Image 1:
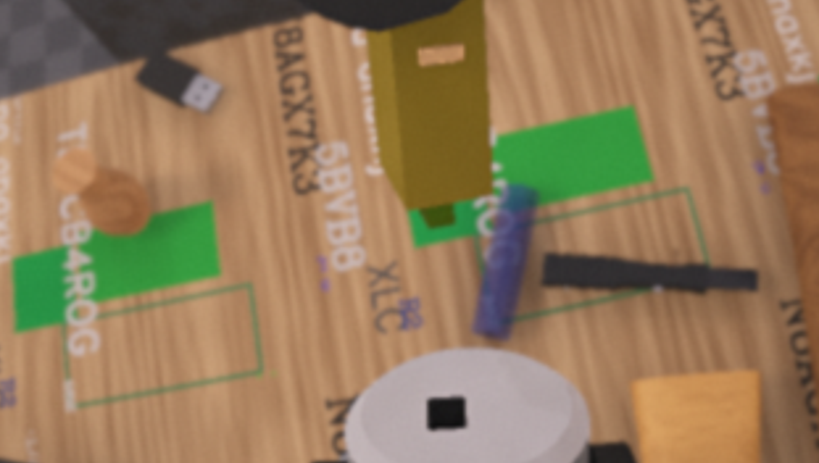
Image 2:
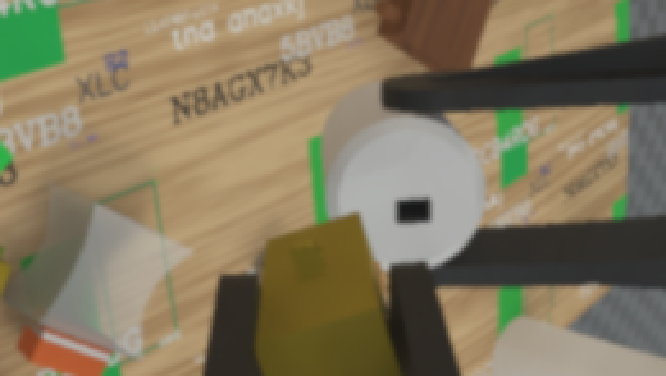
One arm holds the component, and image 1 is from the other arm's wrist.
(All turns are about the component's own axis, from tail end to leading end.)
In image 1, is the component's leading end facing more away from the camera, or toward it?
away
